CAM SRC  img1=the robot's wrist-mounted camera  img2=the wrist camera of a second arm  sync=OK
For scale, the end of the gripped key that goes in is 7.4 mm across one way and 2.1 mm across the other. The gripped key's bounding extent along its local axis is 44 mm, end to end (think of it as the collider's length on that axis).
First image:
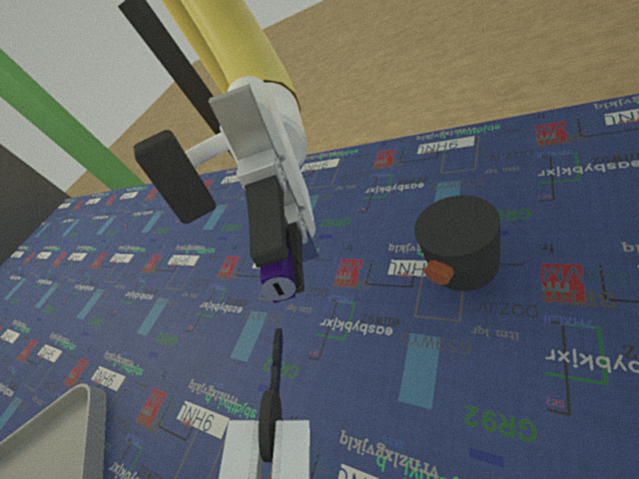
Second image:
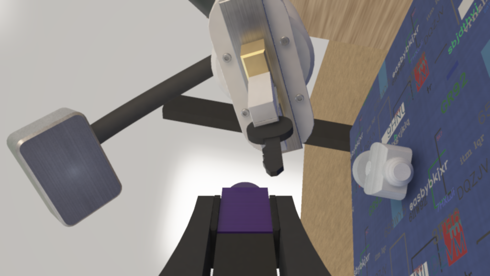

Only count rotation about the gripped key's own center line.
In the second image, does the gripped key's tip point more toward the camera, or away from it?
Toward
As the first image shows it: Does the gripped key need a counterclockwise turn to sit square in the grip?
No
